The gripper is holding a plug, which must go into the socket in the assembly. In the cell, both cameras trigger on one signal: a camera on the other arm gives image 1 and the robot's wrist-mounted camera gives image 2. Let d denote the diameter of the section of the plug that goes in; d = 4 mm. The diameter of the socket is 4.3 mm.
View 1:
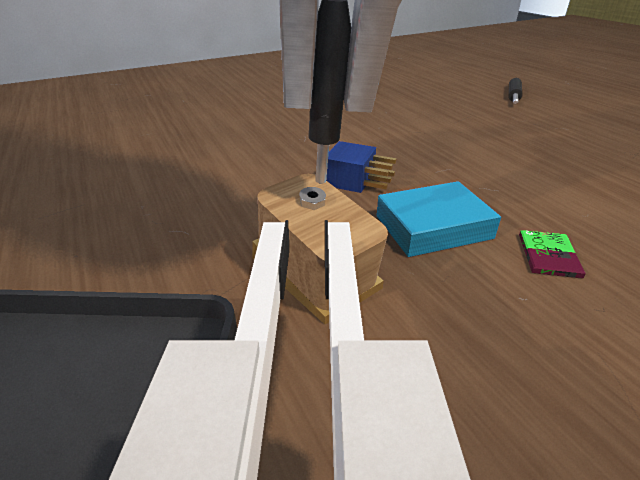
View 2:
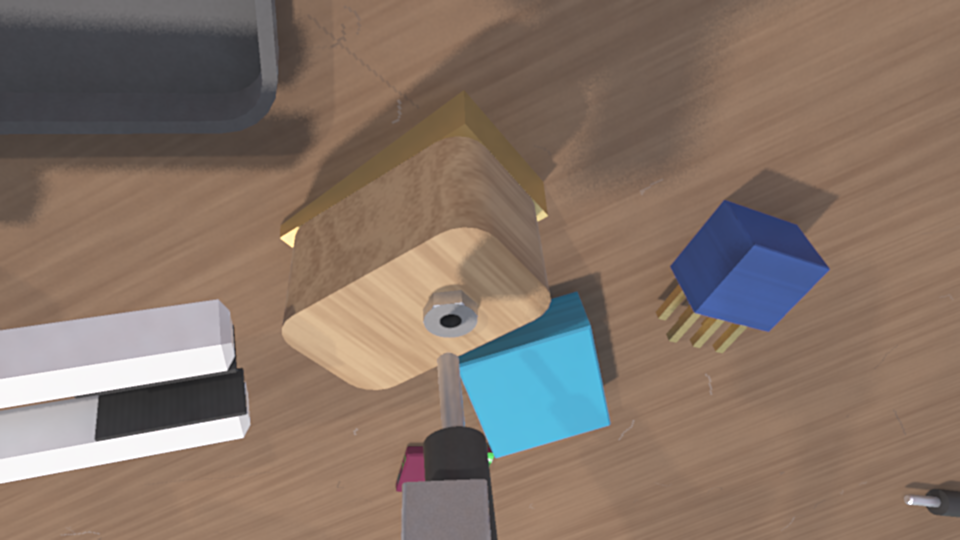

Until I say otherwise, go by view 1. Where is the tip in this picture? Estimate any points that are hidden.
(320, 181)
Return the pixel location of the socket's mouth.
(312, 194)
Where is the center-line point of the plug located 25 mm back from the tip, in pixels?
(325, 117)
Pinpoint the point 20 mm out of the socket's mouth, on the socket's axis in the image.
(316, 148)
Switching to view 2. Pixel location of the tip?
(447, 357)
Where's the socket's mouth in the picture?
(450, 321)
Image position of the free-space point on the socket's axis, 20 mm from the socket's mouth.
(455, 412)
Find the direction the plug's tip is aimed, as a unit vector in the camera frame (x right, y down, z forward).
[-0.10, -0.73, 0.68]
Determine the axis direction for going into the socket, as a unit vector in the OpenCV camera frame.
[-0.07, -0.74, 0.67]
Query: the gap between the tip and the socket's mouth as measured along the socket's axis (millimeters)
6.5
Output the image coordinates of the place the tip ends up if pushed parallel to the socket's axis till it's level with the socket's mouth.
(446, 329)
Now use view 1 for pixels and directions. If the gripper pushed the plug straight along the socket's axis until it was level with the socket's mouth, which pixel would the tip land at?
(319, 196)
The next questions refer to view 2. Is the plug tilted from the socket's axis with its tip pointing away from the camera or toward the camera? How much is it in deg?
0.6° away
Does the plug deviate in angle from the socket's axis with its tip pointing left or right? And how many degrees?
1.6° left
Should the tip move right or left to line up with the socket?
Right
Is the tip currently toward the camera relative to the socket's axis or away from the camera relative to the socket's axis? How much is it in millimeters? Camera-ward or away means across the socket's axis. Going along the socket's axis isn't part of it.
2.4 mm away
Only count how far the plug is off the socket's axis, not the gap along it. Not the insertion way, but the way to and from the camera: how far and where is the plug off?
2.4 mm too far from the camera
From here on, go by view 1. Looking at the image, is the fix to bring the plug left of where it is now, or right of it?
The fix is to bring it left.
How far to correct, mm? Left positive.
2.5 mm
